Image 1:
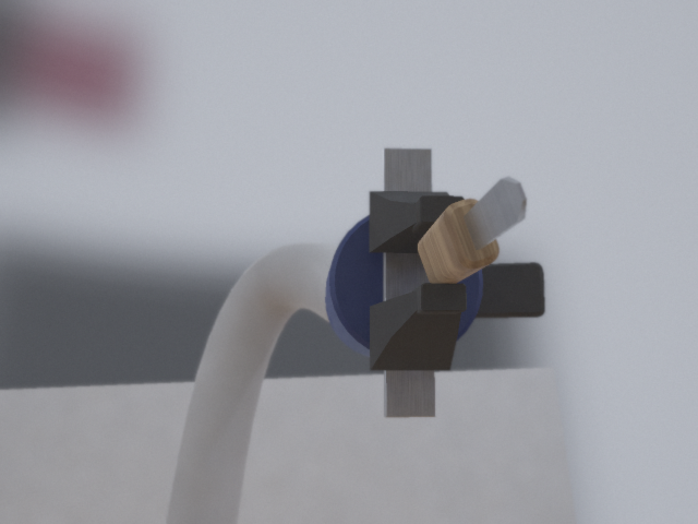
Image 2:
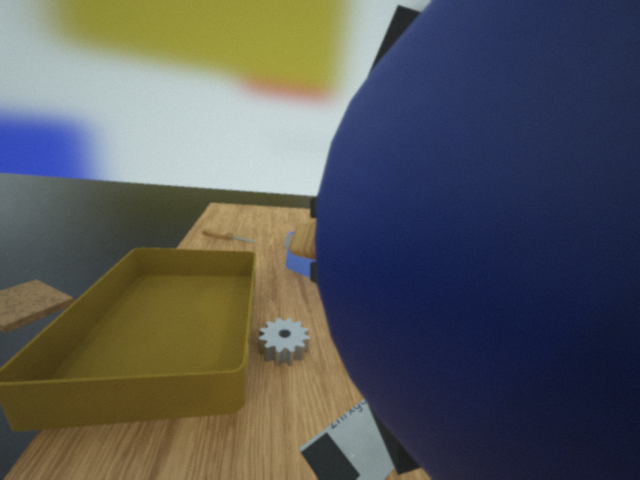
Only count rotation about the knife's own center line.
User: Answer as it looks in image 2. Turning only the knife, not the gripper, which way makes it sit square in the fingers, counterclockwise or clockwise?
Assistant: counterclockwise

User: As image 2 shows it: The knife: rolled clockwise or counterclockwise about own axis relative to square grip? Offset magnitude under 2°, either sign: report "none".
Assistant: clockwise

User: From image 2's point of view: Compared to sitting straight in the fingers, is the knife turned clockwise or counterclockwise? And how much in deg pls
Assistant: 20° clockwise

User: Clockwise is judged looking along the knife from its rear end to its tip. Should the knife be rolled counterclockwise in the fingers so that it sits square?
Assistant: yes
